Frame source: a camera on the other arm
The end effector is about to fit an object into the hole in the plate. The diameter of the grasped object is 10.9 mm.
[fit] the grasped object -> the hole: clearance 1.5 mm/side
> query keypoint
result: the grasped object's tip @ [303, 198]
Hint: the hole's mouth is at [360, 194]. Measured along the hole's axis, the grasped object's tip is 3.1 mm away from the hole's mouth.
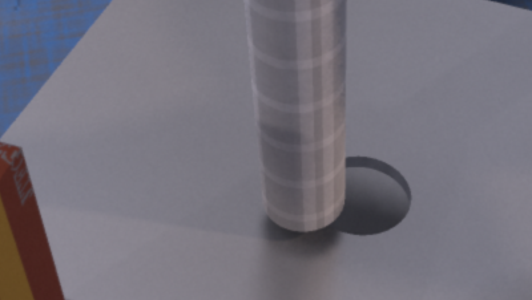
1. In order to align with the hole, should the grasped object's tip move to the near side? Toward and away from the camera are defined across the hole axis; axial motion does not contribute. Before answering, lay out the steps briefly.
Lower end at [303, 198], hole at [360, 194]
Gap along the axis ≈ 3.1 mm
Pushed straight in, it lands at [303, 212]
Its miss has a component of 22.1 px to the near side
Scale that way ≈ 5.72 px/mm
Offset = 22.1 / 5.72 = 3.9 mm
Answer: no
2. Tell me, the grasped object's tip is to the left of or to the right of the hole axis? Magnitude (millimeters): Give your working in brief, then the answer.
Lower end at [303, 198], hole at [360, 194]
Gap along the axis ≈ 3.1 mm
Pushed straight in, it lands at [303, 212]
Its miss has a component of 55.6 px left
Scale that way ≈ 7.36 px/mm
Offset = 55.6 / 7.36 = 7.6 mm
Answer: 7.6 mm left
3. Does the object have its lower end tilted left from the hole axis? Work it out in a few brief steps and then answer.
Lower end at [303, 198]
30 mm back along its center line: [296, 31]
If it were straight, that would be at [309, 27]
The difference has a component of 12.1 px left
At about 9.06 px/mm, that's 12.1 / 9.06 = 1.3 mm
Its top leans asin(1.3 / 30) = 2° that way, so its lower end points right
Answer: no
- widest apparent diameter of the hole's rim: 102 px
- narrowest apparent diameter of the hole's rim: 78 px
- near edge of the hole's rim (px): [358, 235]
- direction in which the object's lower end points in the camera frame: [0.06, 0.66, 0.75]
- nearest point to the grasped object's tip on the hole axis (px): [361, 180]
